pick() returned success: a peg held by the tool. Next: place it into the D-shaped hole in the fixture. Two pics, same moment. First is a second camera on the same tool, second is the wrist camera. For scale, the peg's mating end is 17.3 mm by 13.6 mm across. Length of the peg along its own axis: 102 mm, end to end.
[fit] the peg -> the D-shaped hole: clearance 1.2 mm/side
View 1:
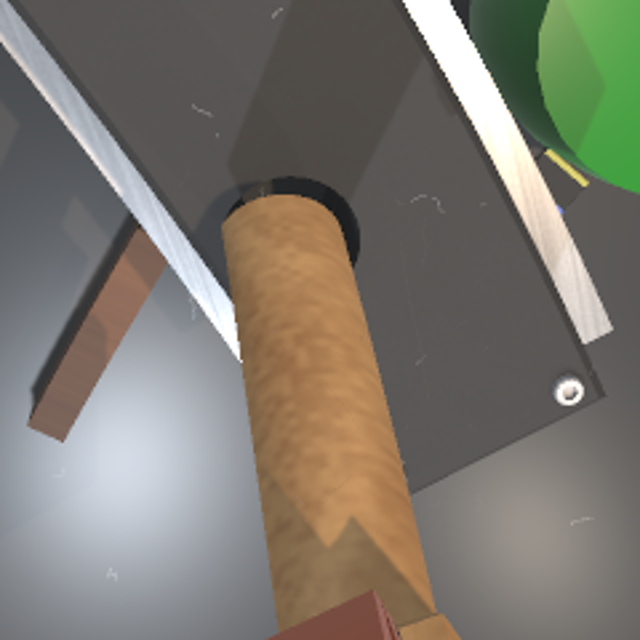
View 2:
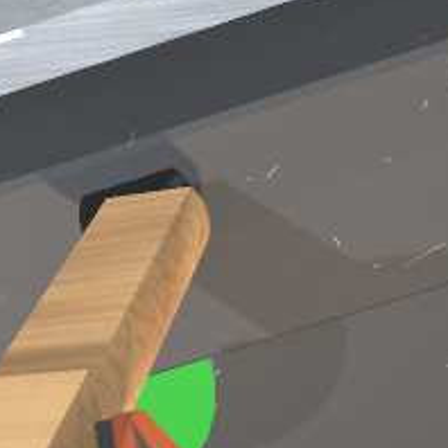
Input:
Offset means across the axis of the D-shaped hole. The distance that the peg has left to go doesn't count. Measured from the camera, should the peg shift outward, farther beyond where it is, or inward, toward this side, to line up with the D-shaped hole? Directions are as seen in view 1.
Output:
Outward

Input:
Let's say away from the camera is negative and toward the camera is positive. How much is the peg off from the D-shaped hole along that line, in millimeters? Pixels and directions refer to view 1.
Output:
+2 mm

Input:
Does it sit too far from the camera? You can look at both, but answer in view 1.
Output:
No.

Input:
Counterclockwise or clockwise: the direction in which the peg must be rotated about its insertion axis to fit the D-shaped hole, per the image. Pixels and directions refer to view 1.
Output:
counterclockwise

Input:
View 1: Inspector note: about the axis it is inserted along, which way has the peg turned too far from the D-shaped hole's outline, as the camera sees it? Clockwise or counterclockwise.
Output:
clockwise

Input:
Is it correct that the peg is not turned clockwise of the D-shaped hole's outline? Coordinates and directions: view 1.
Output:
No

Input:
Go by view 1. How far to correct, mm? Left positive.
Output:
-2 mm

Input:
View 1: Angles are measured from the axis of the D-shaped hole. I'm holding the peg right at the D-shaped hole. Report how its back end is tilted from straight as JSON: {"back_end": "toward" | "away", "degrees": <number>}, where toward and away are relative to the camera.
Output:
{"back_end": "away", "degrees": 20}

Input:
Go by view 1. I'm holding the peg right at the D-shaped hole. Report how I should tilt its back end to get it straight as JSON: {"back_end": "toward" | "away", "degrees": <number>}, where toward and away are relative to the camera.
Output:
{"back_end": "toward", "degrees": 20}
